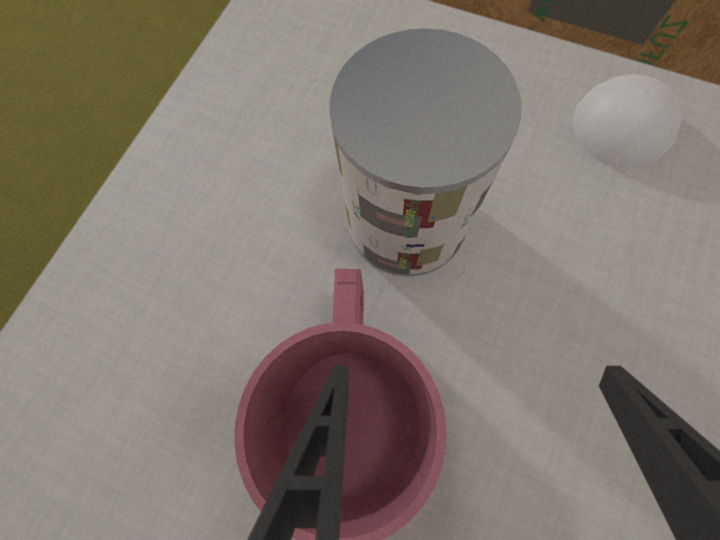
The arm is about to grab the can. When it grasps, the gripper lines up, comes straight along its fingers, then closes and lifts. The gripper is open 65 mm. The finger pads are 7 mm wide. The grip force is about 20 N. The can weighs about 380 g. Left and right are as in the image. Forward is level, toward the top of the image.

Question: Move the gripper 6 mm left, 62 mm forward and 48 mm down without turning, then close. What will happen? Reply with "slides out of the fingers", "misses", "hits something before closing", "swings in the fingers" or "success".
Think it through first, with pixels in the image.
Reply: Open fingertips: (344, 231) and (503, 229)
Their height above the table: 85 mm
Way in: clear.
Between the pads: nothing. They close 6 mm short of it.
Answer: misses
